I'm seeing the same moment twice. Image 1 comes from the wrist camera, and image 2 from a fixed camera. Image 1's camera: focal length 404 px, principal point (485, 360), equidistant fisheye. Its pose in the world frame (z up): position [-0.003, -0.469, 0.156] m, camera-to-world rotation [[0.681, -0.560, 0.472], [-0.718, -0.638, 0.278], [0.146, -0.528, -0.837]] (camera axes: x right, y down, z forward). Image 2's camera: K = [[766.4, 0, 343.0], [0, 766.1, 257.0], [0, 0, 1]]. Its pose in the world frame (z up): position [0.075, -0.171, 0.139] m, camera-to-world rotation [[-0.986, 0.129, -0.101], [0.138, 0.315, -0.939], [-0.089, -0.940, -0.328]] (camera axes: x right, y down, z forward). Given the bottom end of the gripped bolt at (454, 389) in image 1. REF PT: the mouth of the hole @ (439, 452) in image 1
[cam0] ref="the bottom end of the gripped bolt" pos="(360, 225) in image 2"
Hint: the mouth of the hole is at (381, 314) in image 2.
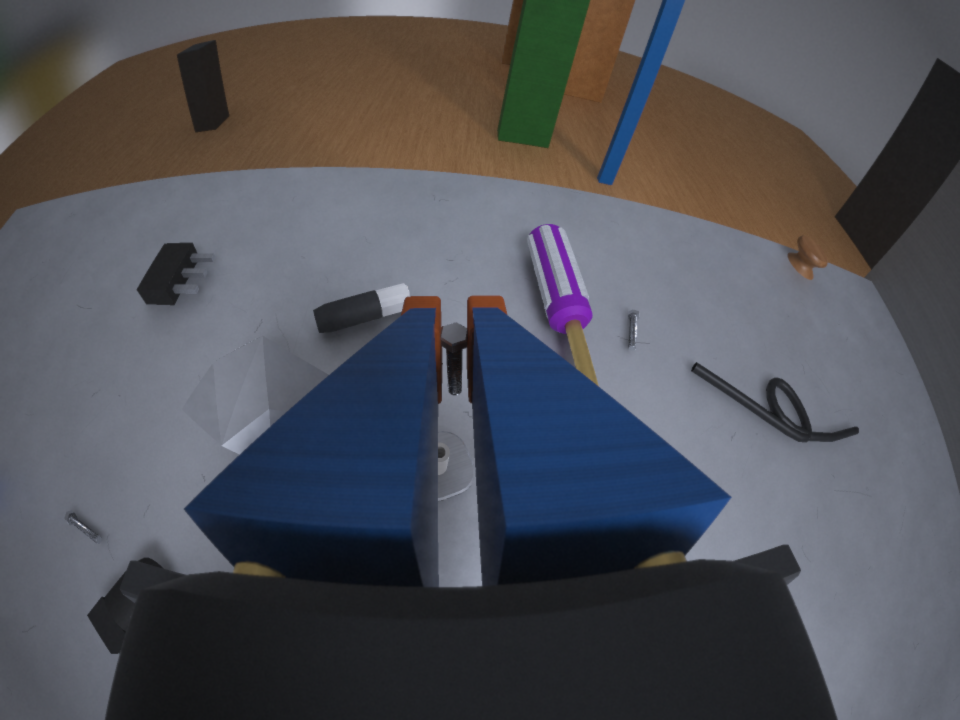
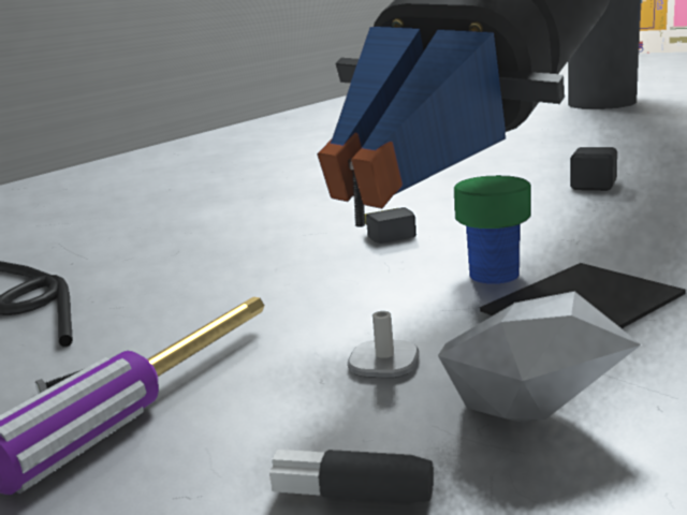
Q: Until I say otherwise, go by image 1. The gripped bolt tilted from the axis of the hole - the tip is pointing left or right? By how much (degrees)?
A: right, 5°

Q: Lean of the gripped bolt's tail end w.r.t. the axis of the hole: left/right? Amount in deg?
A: left, 5°

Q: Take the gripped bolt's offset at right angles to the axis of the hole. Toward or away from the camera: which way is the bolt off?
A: Away from the camera

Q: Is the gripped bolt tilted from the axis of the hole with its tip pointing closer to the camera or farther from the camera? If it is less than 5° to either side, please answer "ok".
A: ok

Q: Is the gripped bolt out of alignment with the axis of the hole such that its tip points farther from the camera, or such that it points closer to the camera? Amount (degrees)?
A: closer, 2°

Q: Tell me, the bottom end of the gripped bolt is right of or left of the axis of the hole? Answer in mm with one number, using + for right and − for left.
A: 1.8

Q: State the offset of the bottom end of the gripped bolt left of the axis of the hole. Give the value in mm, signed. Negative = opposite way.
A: -1.8
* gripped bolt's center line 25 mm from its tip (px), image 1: (454, 333)
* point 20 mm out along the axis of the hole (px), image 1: (442, 431)
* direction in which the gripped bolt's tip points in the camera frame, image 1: [-0.06, 0.57, 0.82]
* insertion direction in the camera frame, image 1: [-0.15, 0.53, 0.84]
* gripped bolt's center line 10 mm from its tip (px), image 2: (359, 199)
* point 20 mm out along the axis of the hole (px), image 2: (377, 265)
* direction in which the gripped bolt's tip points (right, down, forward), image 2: [0.04, 0.91, 0.41]
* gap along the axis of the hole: 37.2 mm
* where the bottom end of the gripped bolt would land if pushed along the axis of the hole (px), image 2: (368, 318)
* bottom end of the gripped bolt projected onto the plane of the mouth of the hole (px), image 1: (446, 438)

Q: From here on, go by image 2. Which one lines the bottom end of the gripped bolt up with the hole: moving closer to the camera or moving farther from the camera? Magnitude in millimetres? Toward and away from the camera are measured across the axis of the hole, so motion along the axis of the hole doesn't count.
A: farther, 2.9 mm

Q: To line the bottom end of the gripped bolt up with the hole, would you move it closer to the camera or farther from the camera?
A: farther
